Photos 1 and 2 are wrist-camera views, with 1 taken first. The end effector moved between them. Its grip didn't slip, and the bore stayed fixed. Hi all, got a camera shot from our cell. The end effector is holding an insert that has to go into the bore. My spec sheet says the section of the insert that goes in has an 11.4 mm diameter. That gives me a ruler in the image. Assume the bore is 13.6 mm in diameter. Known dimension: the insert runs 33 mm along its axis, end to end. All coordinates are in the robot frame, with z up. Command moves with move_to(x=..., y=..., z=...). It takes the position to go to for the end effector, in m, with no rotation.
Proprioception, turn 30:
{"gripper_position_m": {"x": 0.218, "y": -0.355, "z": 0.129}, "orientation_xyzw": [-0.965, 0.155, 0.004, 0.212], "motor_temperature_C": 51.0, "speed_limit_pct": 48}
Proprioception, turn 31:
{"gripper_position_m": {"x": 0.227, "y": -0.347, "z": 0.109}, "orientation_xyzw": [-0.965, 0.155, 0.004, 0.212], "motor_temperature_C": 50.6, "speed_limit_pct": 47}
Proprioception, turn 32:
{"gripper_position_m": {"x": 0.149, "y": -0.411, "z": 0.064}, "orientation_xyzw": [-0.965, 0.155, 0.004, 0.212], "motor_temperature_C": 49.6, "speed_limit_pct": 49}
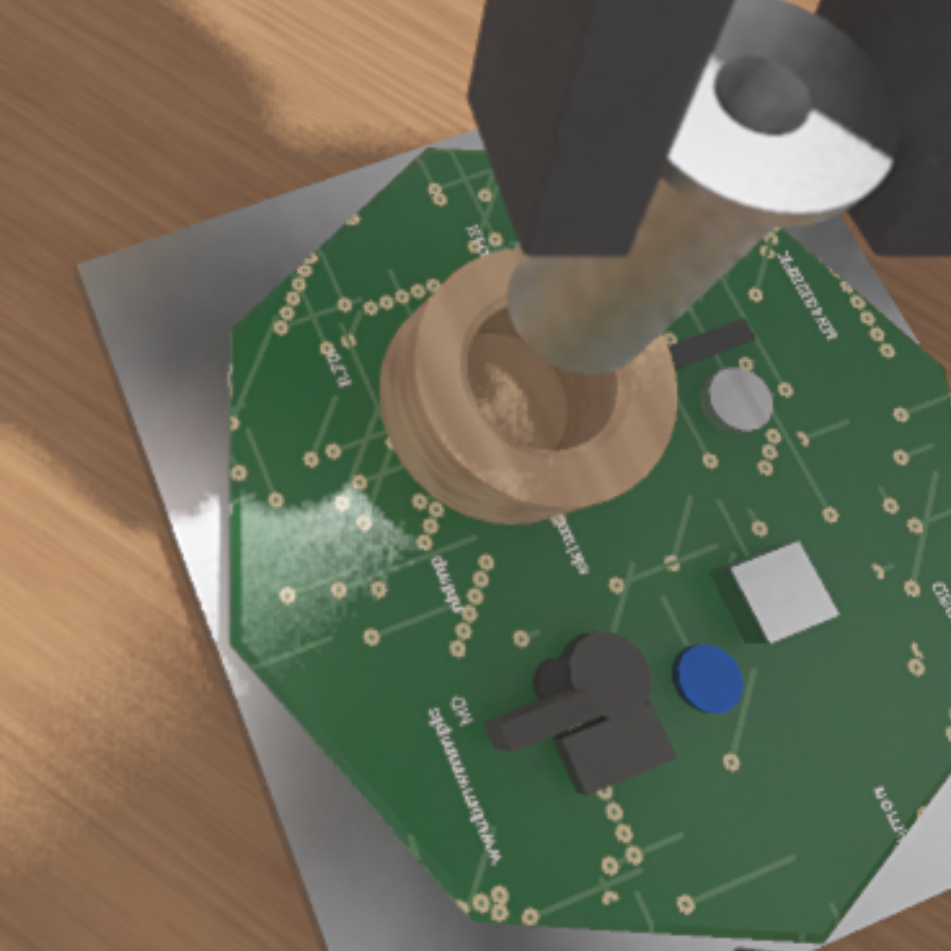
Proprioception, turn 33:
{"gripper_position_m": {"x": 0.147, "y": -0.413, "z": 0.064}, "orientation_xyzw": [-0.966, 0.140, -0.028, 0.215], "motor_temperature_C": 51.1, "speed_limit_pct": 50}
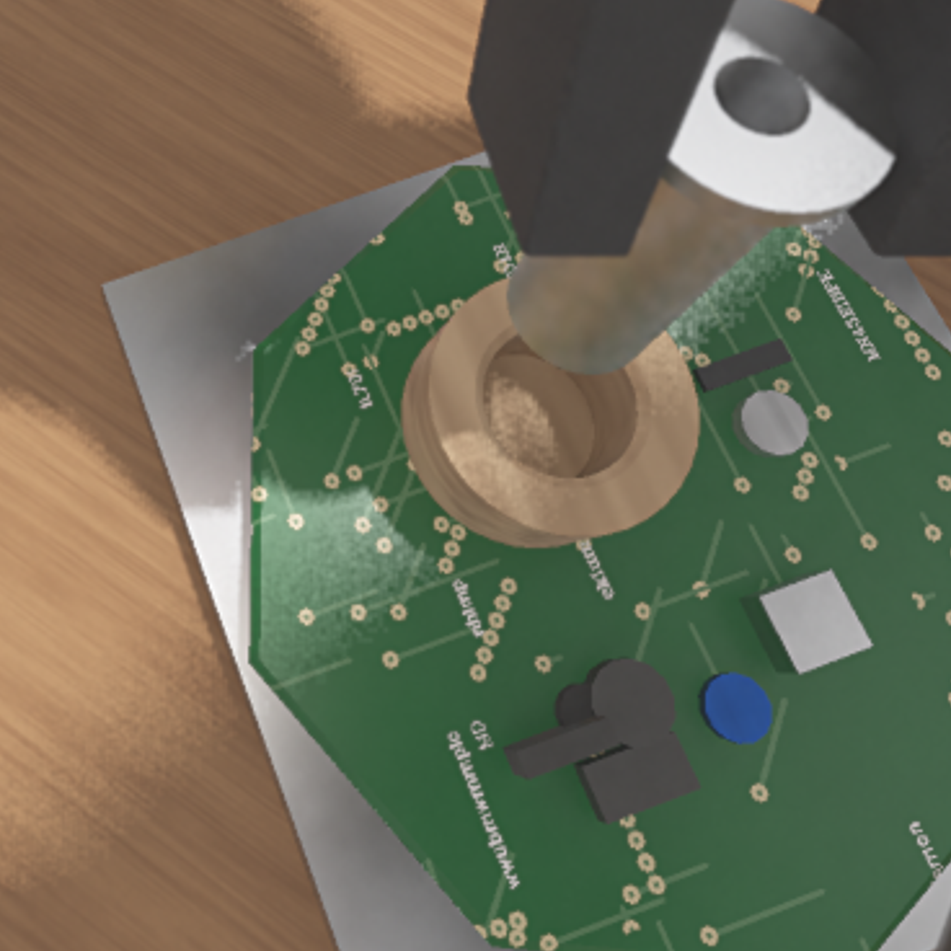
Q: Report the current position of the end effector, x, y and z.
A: {"x": 0.147, "y": -0.413, "z": 0.064}
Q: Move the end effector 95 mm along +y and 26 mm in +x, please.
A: move_to(x=0.173, y=-0.318, z=0.064)
